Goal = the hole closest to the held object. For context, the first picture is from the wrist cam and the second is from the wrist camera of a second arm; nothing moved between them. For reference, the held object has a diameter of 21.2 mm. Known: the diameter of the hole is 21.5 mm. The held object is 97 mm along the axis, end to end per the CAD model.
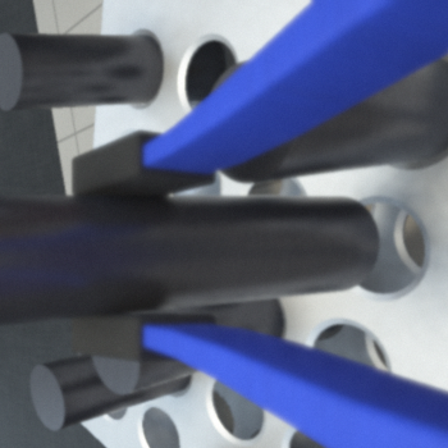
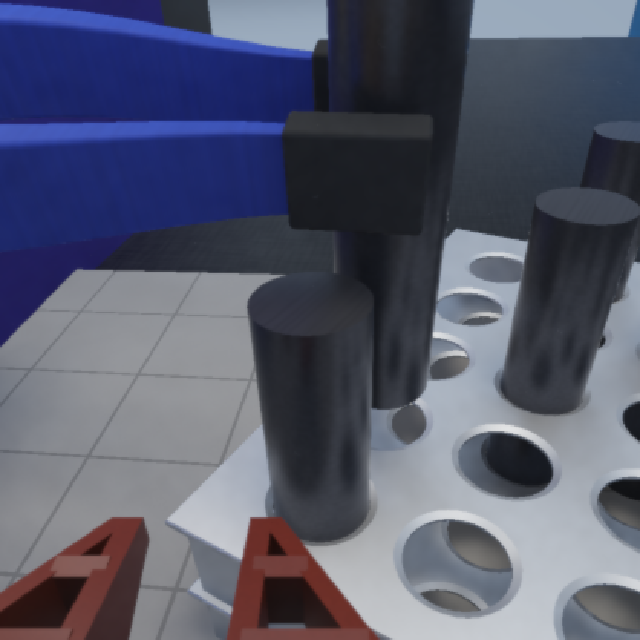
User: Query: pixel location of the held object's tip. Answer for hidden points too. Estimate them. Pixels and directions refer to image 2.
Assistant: (382, 376)

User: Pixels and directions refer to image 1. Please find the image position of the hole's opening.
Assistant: (376, 249)

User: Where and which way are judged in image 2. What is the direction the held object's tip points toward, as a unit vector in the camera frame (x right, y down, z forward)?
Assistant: [0.04, 0.71, 0.70]

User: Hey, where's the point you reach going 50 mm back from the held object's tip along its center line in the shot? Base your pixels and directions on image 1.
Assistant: (153, 253)

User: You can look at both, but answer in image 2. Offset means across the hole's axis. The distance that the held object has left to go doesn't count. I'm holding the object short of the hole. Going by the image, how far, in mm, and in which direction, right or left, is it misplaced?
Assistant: 1 mm, left

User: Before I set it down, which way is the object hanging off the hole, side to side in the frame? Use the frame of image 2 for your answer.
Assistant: Left

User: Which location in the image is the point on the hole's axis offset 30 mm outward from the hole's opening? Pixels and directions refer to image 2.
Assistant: (388, 315)

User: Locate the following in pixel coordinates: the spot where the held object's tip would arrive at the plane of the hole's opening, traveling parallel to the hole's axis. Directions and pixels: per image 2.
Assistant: (380, 425)

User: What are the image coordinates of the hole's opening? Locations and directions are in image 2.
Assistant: (384, 417)

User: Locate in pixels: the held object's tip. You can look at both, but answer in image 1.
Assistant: (334, 244)

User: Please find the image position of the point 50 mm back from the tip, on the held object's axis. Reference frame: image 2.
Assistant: (391, 168)

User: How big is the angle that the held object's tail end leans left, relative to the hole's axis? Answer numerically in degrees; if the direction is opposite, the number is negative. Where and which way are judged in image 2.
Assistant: -0.5

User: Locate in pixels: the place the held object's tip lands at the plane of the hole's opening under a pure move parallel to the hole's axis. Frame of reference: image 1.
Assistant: (378, 235)

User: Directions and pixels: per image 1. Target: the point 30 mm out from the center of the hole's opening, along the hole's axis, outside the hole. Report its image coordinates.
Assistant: (288, 269)

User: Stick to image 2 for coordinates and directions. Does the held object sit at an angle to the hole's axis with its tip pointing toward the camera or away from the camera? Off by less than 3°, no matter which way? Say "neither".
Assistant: Away

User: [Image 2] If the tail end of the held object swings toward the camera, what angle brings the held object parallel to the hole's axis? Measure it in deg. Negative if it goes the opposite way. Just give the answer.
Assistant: -6.2

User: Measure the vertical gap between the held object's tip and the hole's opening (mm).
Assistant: 15 mm

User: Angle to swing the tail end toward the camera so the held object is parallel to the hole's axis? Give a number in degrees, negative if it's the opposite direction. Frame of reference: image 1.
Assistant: 0.0

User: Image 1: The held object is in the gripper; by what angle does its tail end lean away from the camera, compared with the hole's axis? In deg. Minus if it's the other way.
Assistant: 0.0
